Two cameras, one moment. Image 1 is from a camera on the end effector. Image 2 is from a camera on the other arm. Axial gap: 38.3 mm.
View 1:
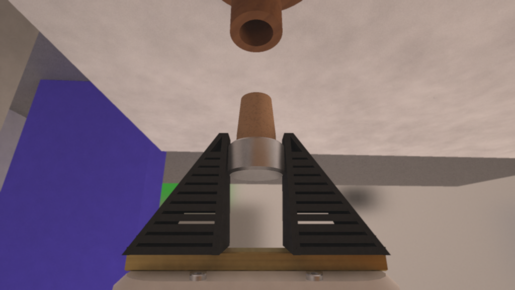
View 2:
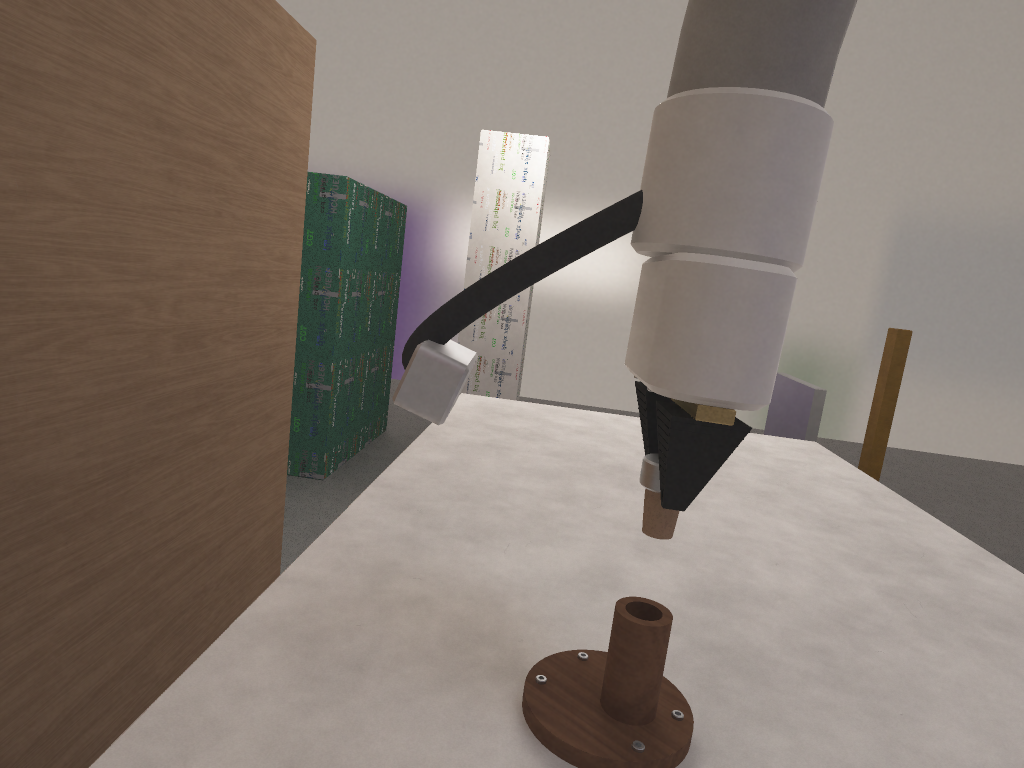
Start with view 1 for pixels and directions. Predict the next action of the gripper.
It's lined up and straight, so slide it straight in.
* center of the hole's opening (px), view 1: (256, 33)
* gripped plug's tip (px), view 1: (256, 100)
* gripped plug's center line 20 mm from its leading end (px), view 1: (256, 141)
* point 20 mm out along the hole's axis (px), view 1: (256, 66)
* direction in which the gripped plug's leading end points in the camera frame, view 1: [0.00, -0.94, 0.33]
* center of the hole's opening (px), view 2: (643, 610)
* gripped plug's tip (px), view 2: (657, 533)
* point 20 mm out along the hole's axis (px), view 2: (650, 570)
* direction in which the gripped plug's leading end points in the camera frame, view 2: [-0.12, 0.98, 0.16]
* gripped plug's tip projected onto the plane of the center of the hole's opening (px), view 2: (644, 610)
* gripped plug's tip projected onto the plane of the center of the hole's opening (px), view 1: (256, 33)
